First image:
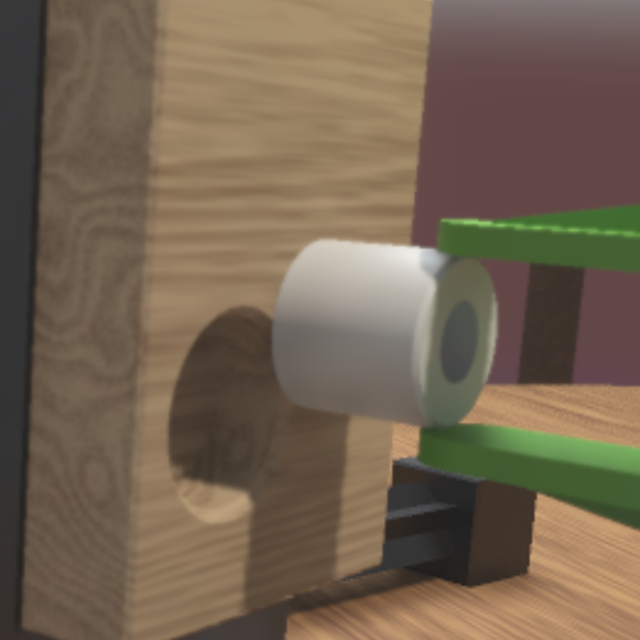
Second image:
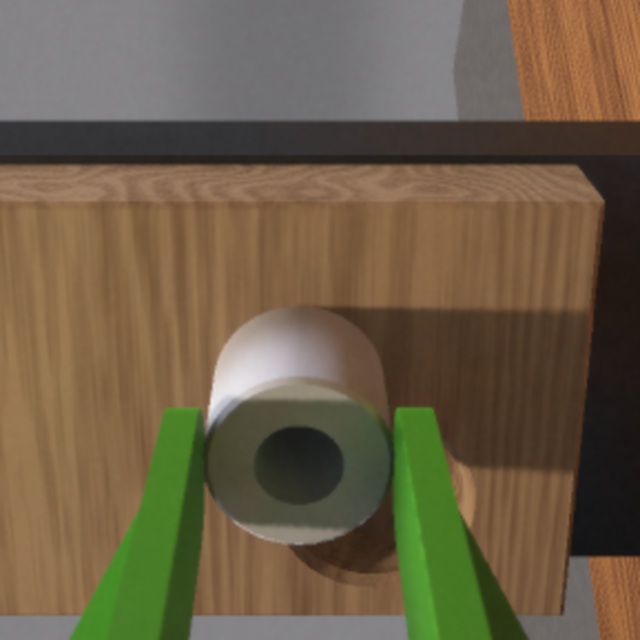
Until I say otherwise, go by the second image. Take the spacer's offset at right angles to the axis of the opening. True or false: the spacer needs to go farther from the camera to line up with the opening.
True

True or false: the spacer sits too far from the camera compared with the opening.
False

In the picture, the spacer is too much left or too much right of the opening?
Too much left

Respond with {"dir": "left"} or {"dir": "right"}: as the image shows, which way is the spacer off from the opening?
{"dir": "left"}
